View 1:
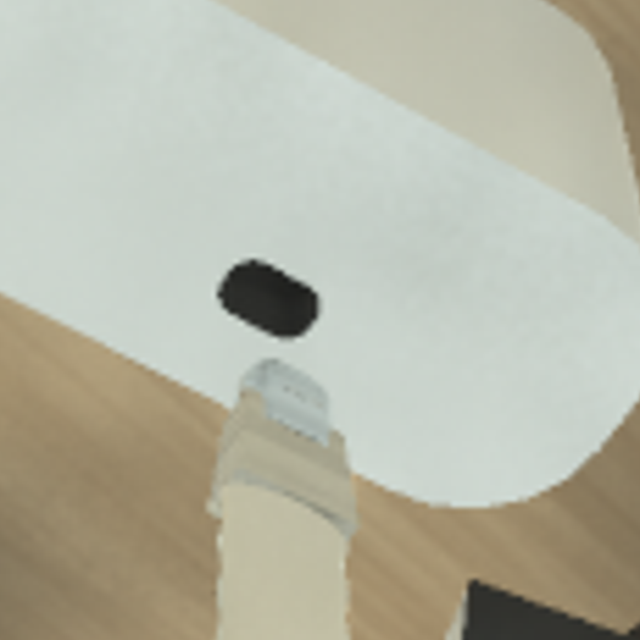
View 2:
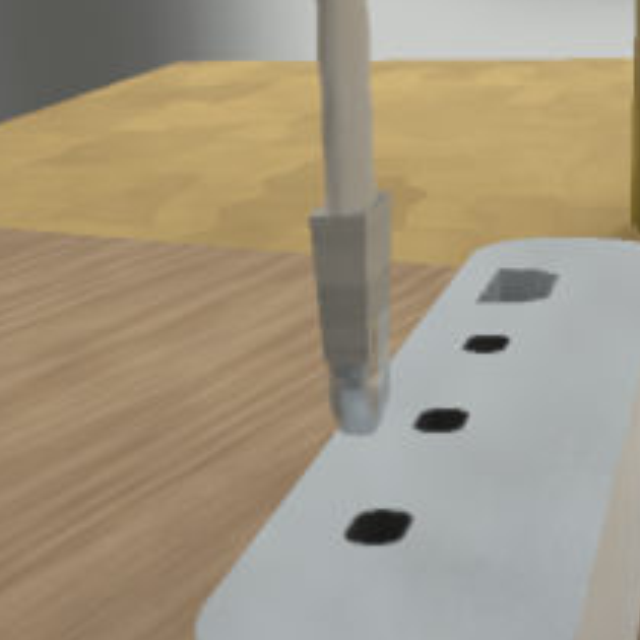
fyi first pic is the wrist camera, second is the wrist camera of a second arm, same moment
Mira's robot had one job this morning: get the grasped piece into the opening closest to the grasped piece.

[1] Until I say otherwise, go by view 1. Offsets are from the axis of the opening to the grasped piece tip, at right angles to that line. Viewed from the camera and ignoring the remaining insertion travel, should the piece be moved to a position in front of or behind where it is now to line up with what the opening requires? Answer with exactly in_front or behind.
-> in_front

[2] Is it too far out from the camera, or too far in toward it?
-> Too far out from the camera, 1.3 mm.

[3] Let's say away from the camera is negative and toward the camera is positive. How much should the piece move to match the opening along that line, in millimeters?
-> +1.3 mm

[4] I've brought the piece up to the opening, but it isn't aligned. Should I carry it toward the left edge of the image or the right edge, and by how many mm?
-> The left edge, 0.9 mm

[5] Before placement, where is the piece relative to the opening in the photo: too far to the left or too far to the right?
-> It's too far to the right.

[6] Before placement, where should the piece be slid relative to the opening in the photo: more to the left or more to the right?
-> It should be slid more to the left.
